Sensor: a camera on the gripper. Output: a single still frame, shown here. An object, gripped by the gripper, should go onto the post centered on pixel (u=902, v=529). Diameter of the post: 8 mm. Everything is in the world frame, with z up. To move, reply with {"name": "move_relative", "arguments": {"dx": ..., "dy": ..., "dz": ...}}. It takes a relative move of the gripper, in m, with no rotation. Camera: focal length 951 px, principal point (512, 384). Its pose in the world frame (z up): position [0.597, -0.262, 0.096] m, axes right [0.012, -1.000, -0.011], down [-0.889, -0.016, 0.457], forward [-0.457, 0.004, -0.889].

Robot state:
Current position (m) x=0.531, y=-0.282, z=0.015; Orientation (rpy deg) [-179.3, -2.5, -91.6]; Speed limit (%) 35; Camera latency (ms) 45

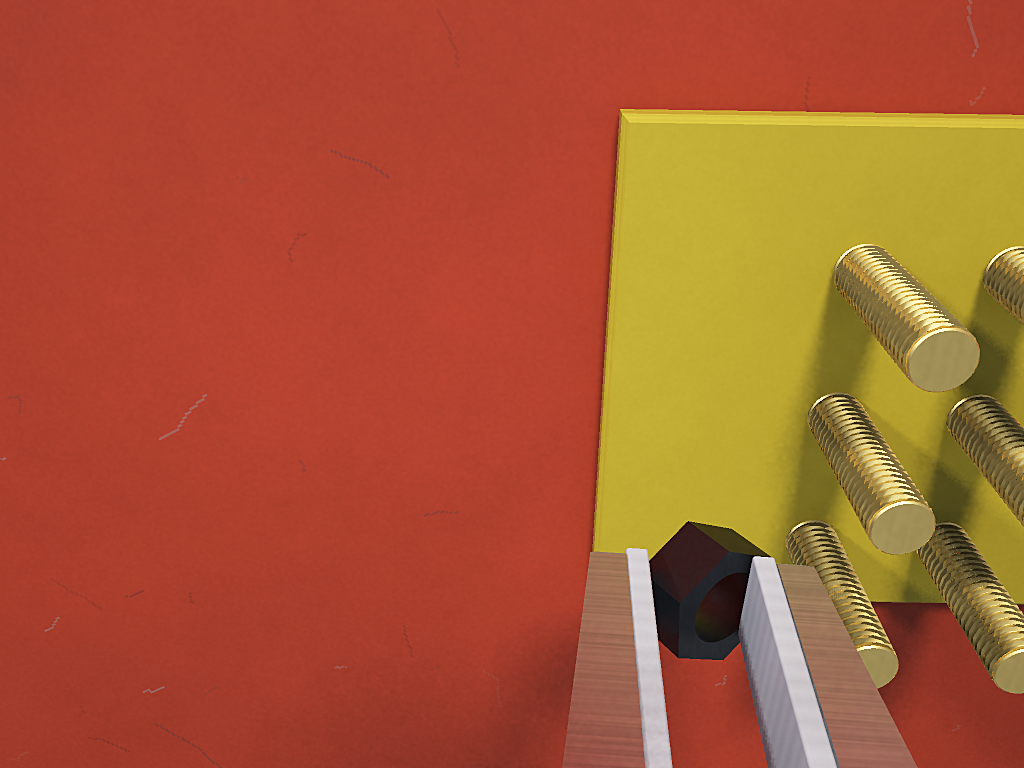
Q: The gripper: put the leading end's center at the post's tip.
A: {"name": "move_relative", "arguments": {"dx": 0.002, "dy": -0.026, "dz": -0.007}}
